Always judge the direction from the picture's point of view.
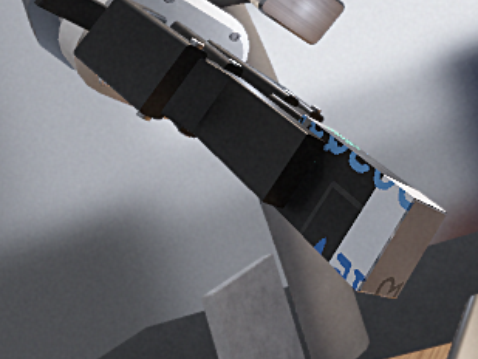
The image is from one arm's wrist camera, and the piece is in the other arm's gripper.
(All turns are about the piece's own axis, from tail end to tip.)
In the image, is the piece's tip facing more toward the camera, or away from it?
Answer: Toward
